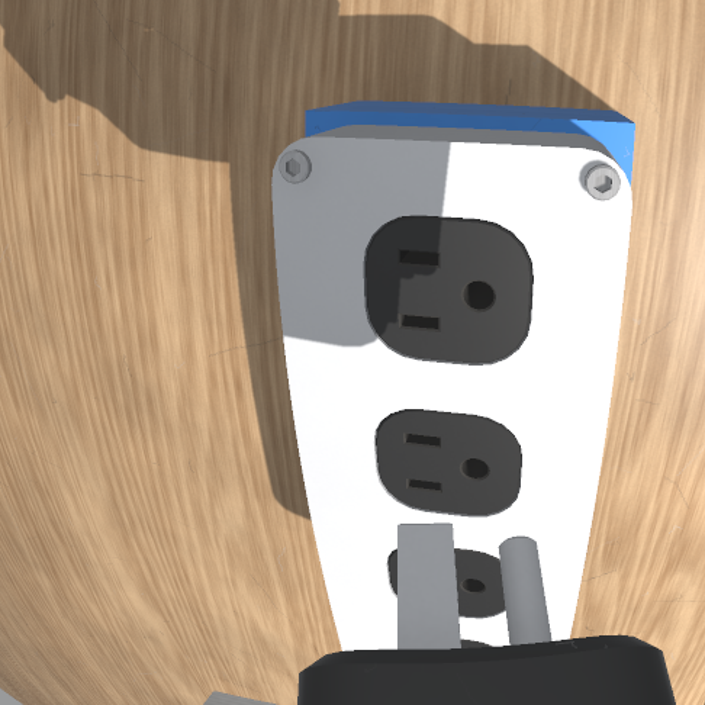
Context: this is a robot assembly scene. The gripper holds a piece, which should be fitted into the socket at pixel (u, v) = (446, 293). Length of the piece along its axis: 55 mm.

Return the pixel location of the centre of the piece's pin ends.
[470, 545]

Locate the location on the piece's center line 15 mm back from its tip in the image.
[479, 656]

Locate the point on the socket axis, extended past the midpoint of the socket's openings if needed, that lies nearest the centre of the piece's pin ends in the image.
[377, 438]

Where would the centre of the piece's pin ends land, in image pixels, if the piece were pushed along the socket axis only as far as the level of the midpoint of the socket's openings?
[501, 373]

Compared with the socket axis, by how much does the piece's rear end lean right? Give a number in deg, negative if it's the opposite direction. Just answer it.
+15

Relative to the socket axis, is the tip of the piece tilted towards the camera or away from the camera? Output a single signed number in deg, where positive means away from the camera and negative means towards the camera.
-15

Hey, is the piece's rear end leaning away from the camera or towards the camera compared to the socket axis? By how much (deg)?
15° away

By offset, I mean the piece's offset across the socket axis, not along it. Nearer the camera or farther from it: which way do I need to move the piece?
Nearer the camera.

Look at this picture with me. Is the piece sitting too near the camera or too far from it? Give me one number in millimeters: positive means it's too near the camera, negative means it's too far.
-13 mm
